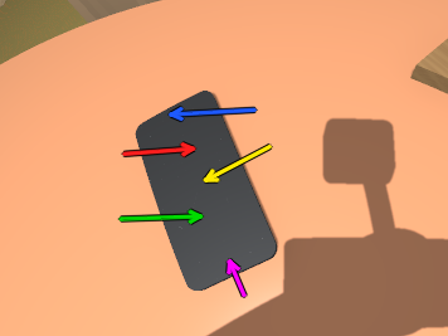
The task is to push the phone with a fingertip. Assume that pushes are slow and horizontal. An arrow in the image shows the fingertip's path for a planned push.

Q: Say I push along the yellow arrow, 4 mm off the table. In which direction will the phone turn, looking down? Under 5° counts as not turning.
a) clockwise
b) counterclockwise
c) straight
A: c
